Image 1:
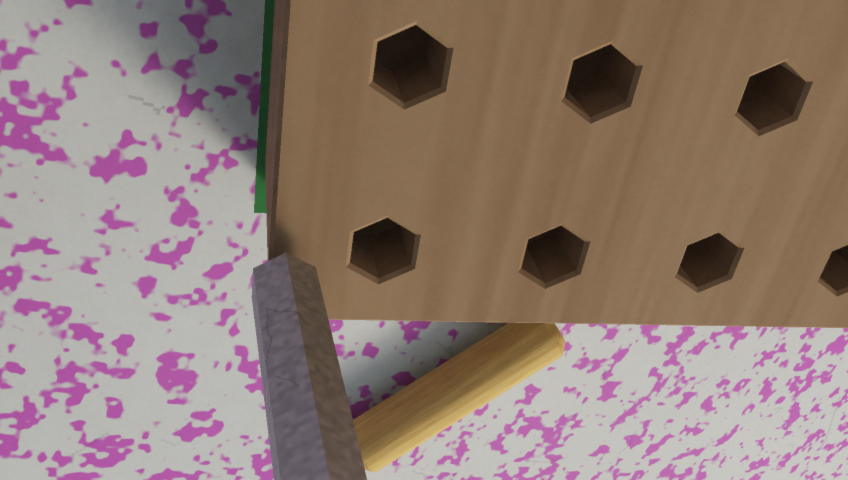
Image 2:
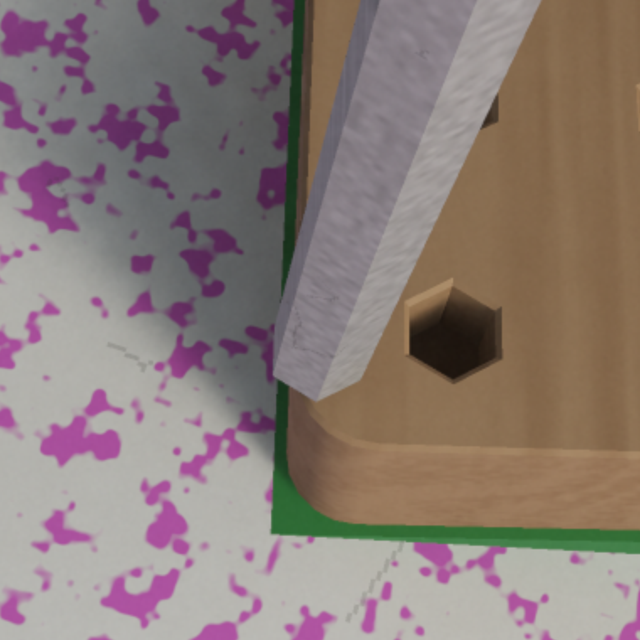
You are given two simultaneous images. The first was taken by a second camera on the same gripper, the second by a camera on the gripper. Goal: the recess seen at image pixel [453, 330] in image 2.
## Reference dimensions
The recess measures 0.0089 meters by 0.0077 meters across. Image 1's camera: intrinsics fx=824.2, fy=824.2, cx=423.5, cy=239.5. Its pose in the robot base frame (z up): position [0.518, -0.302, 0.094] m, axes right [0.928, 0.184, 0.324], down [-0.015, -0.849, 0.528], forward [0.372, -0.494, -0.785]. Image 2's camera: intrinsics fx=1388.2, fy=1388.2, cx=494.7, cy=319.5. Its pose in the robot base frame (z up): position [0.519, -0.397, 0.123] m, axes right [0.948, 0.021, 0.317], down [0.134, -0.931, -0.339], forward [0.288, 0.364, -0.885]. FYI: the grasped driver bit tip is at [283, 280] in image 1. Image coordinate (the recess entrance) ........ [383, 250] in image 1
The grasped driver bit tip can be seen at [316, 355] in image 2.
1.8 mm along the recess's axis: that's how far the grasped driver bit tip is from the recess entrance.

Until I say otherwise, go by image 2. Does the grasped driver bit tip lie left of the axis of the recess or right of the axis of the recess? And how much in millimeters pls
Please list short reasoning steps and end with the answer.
Leading end at [316, 355], recess at [453, 330]
Gap along the axis ≈ 1.8 mm
Pushed straight in, it lands at [315, 362]
Its miss has a component of 124.5 px left
Scale that way ≈ 11.5 px/mm
Offset = 124.5 / 11.5 = 10.8 mm
So: Left, 10.8 mm
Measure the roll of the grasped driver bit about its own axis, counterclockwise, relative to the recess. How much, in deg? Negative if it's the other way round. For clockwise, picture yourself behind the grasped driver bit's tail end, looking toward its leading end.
0
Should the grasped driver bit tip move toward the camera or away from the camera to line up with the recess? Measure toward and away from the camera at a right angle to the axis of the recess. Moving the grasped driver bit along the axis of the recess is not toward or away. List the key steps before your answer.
Image 2: leading end at [316, 355], recess at [453, 330]
Image 1: leading end at [283, 280], recess at [383, 250]
Let g be the gap along the axis, d the offset away from image 2's camera, and s the offset to the right in image 2
s ≈ -10.8 mm
In image 2 it looks -6.2 mm out along the axis: 0.37 g + 0.92 d + 0.11 s = -6.2
In image 1 it looks 0.6 mm out along the axis: 0.55 g - 0.71 d + 0.44 s = 0.6
Solving: g = 1.8 mm, d = -6.2 mm
So: Away
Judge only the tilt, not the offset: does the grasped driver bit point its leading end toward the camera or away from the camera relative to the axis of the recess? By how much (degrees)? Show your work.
If it were straight, the grasped driver bit would be seen about 19° from end-on
It's seen about 20° from end-on
Its tail end leans 20 - 19 = 1° away from the camera, so its leading end points toward the camera
So: Toward, 1 degree
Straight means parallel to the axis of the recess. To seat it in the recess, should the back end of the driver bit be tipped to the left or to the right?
left
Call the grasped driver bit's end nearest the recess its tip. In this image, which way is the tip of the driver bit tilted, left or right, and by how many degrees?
Left, 4 degrees
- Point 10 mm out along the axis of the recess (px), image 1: [394, 298]
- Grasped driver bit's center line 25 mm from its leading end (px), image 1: [310, 429]
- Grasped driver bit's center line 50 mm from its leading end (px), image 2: [429, 46]
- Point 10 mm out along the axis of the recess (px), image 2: [469, 288]
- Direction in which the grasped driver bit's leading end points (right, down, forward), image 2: [-0.23, 0.35, 0.91]
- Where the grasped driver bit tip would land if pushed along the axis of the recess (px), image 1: [282, 271]
